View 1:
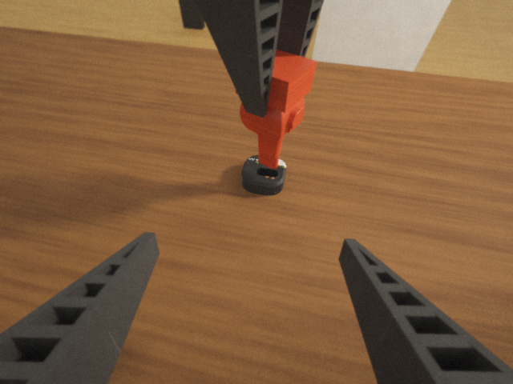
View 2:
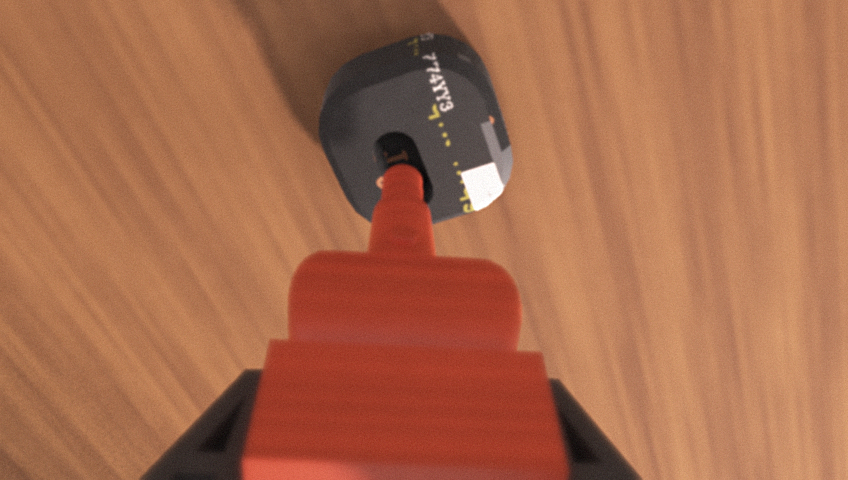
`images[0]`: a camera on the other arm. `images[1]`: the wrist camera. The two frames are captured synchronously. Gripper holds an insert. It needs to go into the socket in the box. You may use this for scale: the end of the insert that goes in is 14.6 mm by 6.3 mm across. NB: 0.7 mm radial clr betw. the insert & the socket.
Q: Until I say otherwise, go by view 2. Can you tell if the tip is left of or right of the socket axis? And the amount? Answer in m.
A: Left, 0.001 m
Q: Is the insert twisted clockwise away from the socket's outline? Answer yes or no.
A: Yes
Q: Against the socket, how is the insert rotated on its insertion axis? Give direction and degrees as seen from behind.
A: Clockwise 24°
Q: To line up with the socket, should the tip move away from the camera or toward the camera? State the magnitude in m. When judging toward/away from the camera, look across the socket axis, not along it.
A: 0.000 m
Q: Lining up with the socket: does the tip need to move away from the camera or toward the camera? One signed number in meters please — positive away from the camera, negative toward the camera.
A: 0.000
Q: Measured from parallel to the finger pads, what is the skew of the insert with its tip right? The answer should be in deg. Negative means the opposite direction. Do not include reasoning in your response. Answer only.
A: -1
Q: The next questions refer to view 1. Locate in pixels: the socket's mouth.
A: (267, 172)
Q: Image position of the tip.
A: (268, 163)
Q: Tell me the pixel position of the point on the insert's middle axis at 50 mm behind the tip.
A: (273, 93)
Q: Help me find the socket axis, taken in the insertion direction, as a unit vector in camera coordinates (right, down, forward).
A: [-0.02, 0.63, 0.78]
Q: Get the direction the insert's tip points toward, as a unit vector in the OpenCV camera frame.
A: [-0.02, 0.63, 0.78]
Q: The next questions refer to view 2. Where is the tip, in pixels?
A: (400, 202)
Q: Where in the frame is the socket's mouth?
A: (403, 172)
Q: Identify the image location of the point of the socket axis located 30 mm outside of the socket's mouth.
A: (403, 275)
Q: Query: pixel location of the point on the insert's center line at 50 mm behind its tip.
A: (398, 441)
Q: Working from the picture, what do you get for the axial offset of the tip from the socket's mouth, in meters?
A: 0.009 m
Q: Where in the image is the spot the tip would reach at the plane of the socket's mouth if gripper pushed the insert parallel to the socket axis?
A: (400, 174)
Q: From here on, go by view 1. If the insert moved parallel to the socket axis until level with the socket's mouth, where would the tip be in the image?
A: (267, 173)
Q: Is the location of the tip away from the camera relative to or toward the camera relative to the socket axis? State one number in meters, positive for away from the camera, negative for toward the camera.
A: -0.001
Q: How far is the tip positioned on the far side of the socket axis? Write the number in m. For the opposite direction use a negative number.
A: -0.001
